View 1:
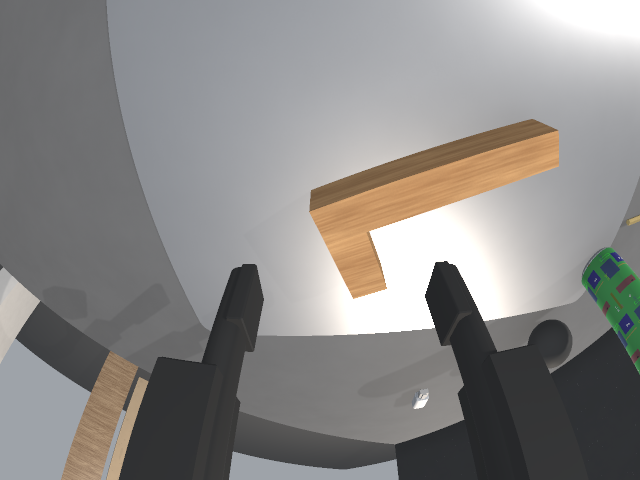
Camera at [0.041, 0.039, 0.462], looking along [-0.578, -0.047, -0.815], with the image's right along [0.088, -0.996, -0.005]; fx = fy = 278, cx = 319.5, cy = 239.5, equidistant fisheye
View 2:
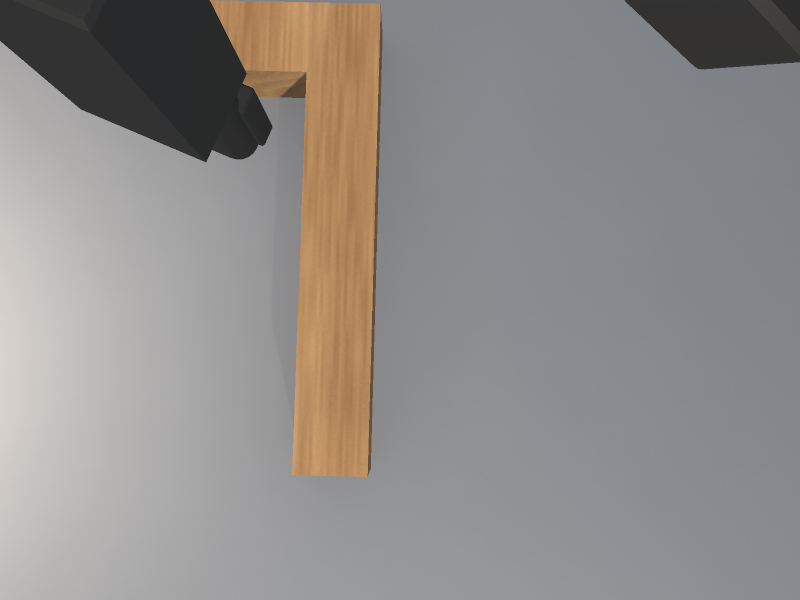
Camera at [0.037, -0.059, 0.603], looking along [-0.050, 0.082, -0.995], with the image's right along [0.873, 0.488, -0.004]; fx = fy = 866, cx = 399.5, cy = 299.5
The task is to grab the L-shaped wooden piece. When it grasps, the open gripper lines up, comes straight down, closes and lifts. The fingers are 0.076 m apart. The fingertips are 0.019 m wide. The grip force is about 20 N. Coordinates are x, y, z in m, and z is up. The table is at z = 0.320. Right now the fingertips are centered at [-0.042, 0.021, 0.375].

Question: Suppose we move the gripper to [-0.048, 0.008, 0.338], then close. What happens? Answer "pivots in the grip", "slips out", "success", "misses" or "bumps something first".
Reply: success
